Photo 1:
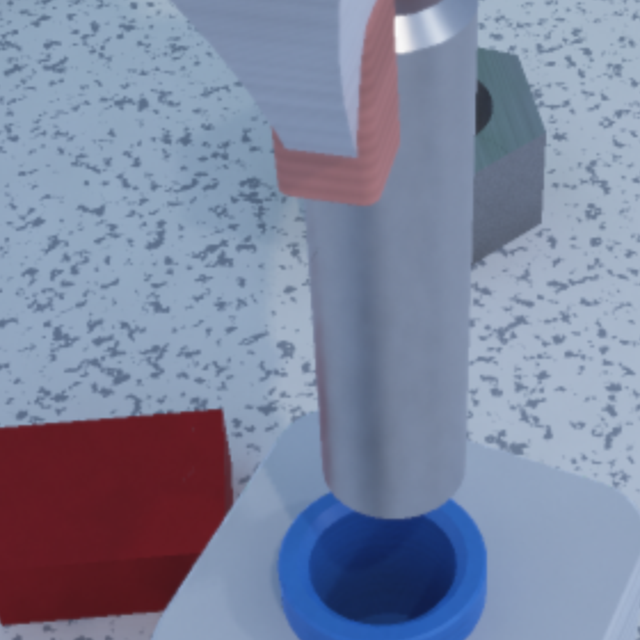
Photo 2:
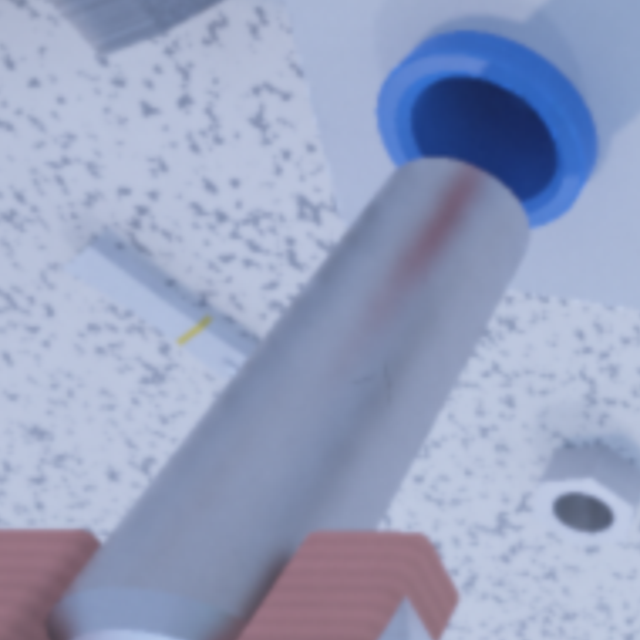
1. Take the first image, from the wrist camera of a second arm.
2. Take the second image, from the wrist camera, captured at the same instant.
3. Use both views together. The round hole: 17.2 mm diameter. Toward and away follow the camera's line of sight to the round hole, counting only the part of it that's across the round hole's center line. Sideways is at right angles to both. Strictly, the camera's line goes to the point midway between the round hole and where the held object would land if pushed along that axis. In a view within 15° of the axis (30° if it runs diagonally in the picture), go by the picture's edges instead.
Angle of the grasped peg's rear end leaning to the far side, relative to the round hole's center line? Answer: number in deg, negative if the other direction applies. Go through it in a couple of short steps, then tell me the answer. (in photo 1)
Tip at (394,476)
30 mm back along its center line: (390,269)
If it were straight, that would be at (385,276)
The difference has a component of 7.3 px to the far side
At about 7.1 px/mm, that's 7.3 / 7.1 = 1.0 mm
Its rear end leans asin(1.0 / 30) = 2° that way, so its tip points to the near side
=> 2
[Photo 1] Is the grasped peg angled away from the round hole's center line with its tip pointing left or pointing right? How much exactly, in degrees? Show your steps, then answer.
Tip at (394,476)
30 mm back along its center line: (390,269)
If it were straight, that would be at (385,276)
The difference has a component of 5.0 px right
At about 10.35 px/mm, that's 5.0 / 10.35 = 0.5 mm
Its rear end leans asin(0.5 / 30) = 1° that way, so its tip points left
=> left, 1°
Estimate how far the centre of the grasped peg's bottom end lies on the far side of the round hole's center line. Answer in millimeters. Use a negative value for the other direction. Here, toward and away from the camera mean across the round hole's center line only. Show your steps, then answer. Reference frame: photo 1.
Photo 1: tip at (394,476), round hole at (382,557)
Photo 2: tip at (463,210), round hole at (481,147)
Let g be the gap along the axis, d the offset away from photo 1's camera, and s the offset to the right in photo 1
s ≈ 1.8 mm
In photo 1 it looks 8.8 mm out along the axis: 0.6 g + 0.8 d - 0.01 s = 8.8
In photo 2 it looks 7.0 mm out along the axis: 0.61 g - 0.69 d + 0.38 s = 7.0
Solving: g = 12.3 mm, d = 1.8 mm
=> 1.8
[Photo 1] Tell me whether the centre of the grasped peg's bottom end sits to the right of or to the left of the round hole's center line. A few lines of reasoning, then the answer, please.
Tip at (394,476), round hole at (382,557)
Gap along the axis ≈ 12.3 mm
Pushed straight in, it lands at (397,544)
Its miss has a component of 15.9 px right
Scale that way ≈ 8.65 px/mm
Offset = 15.9 / 8.65 = 1.8 mm
=> right
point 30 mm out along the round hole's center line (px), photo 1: (372,378)
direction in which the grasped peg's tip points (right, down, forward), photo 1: [0.01, 0.68, 0.74]
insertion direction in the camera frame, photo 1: [0.03, 0.65, 0.76]
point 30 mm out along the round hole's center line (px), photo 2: (368,293)
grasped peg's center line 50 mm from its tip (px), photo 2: (240,552)
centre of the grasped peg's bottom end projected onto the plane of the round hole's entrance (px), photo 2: (502,156)
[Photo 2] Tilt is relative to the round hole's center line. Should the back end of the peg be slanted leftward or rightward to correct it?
It should be slanted leftward.
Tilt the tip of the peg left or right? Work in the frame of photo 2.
Right
